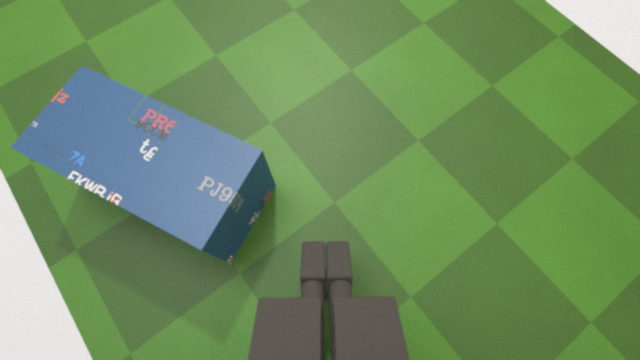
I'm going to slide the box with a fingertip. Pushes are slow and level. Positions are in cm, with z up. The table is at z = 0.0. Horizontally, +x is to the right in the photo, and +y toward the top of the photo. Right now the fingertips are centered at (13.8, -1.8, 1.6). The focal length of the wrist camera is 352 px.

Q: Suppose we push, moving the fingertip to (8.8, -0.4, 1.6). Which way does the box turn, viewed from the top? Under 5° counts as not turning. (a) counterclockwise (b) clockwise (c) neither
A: b
